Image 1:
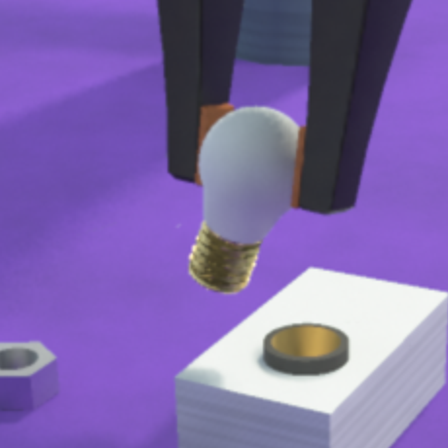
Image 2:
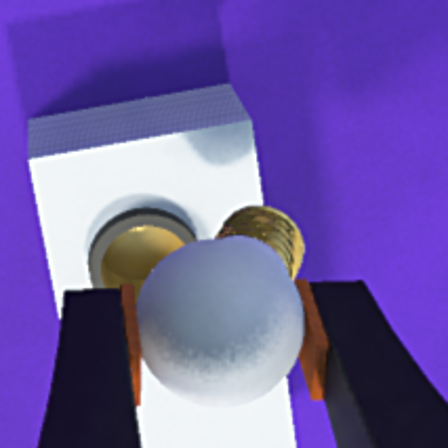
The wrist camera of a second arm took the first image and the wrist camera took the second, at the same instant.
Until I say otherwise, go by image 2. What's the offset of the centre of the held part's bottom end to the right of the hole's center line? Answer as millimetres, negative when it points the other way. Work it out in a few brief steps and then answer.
Leading end at (262, 244), hole at (146, 269)
Gap along the axis ≈ 13.1 mm
Pushed straight in, it lands at (246, 211)
Its miss has a component of 113.7 px right
Scale that way ≈ 6.93 px/mm
Offset = 113.7 / 6.93 = 16.4 mm
Answer: 16.4
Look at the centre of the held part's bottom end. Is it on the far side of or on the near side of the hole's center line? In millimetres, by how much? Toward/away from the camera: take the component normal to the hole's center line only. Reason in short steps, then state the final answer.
Image 2: leading end at (262, 244), hole at (146, 269)
Image 1: leading end at (217, 275), hole at (306, 341)
Let g be the gap along the axis, d the offset away from image 2's camera, and s the offset to the right in image 2
s ≈ 16.4 mm
In image 2 it looks 0.2 mm out along the axis: 0.38 g + 0.92 d - 0.1 s = 0.2
In image 1 it looks 12.4 mm out along the axis: 0.9 g + 0.42 d + 0.13 s = 12.4
Solving: g = 13.0 mm, d = -3.4 mm
Answer: near side, 3.4 mm
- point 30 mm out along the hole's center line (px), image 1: (305, 192)
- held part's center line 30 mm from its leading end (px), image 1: (264, 139)
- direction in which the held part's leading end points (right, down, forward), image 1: [-0.30, 0.73, 0.62]
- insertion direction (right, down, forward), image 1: [0.02, 0.88, 0.48]
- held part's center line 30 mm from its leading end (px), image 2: (208, 341)
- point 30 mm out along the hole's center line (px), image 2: (167, 358)
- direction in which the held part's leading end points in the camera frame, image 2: [0.34, -0.35, 0.87]
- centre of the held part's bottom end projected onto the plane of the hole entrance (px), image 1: (219, 338)
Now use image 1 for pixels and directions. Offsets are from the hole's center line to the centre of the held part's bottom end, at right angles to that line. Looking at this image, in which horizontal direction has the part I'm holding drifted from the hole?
To the left.
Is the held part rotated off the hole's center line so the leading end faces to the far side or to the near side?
far side
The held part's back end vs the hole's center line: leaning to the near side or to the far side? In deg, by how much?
near side, 12°
